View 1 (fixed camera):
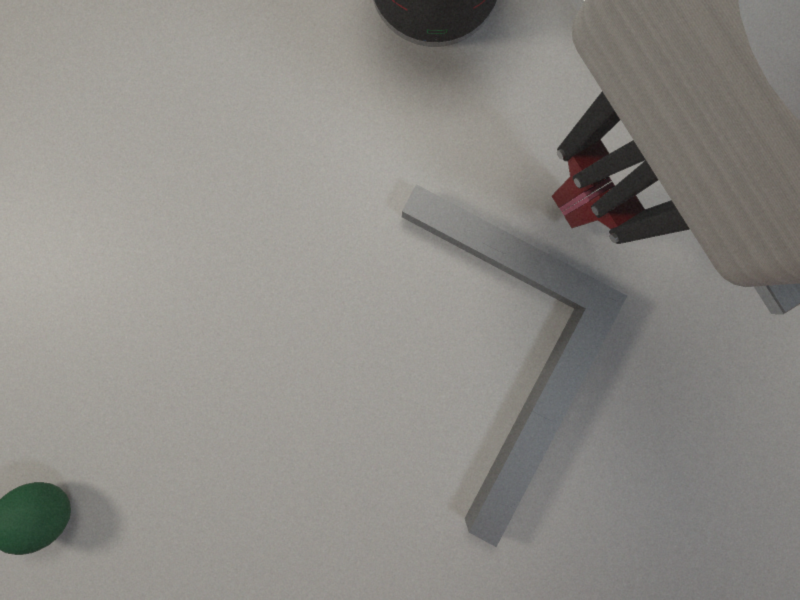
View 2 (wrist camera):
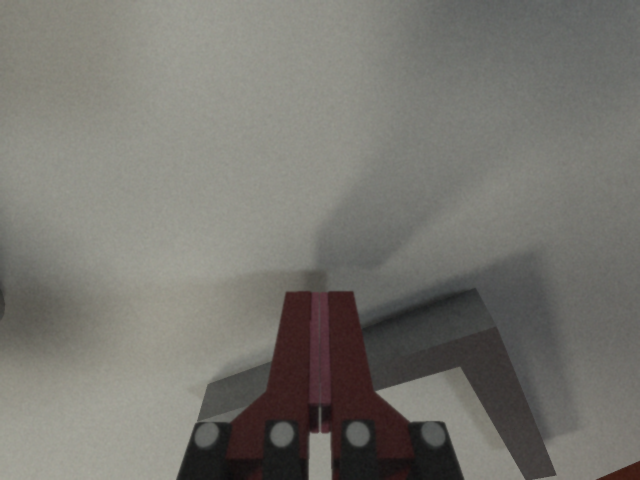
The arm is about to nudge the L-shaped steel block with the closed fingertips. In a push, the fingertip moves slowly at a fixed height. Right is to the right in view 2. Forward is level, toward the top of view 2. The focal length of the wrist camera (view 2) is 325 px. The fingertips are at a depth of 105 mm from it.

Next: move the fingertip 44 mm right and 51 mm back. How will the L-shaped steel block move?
It slides along with almost no turn.

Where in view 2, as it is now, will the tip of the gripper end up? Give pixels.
(424, 389)

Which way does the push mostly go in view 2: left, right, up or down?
right
